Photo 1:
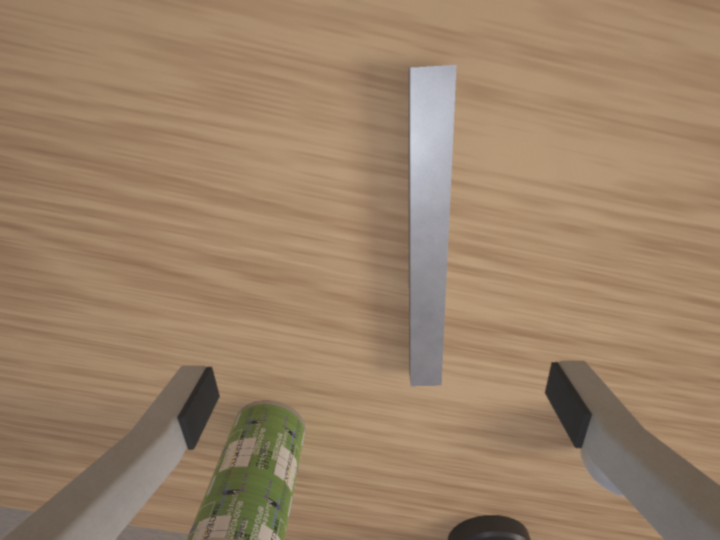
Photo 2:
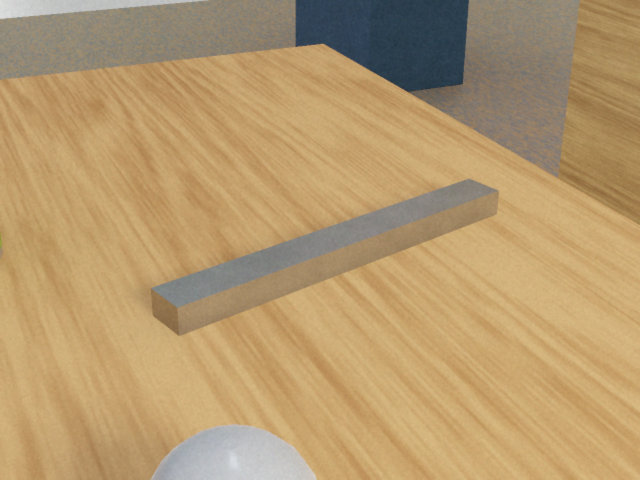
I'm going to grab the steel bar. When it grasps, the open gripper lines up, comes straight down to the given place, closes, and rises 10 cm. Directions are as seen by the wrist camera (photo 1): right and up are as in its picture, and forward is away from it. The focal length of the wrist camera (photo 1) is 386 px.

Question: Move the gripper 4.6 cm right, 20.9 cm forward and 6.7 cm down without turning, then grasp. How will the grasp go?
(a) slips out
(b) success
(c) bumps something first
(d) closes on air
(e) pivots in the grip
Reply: d

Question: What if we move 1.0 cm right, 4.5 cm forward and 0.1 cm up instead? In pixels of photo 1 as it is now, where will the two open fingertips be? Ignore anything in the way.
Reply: (279, 347) and (519, 344)

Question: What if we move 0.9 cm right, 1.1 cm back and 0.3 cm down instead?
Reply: (235, 402) and (599, 399)

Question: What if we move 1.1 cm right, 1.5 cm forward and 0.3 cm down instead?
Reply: (264, 377) and (557, 373)

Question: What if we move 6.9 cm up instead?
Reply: (216, 157) and (547, 145)

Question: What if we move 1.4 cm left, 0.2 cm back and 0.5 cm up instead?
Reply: (169, 365) and (504, 360)

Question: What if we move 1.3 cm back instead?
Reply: (200, 393) and (569, 389)

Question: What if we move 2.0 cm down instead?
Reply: (216, 445) and (547, 443)

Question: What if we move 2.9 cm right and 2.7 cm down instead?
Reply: (308, 467) and (642, 466)
